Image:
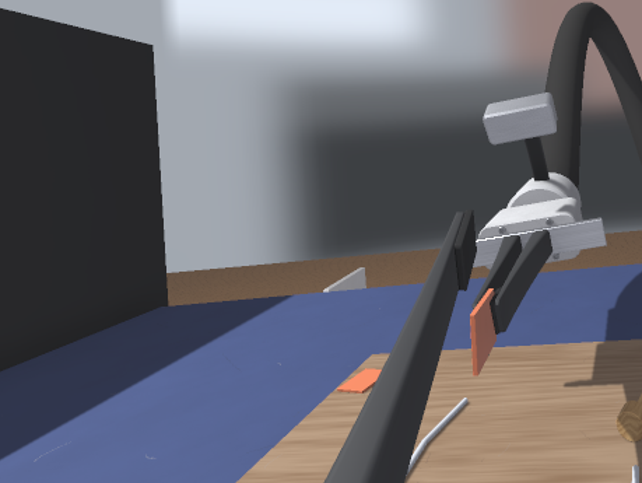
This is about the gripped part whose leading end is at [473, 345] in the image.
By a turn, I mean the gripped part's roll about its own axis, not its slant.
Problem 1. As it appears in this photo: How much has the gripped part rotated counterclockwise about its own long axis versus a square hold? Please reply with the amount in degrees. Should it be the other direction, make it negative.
-7
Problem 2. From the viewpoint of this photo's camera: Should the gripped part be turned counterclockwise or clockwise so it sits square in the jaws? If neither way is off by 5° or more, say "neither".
Counterclockwise
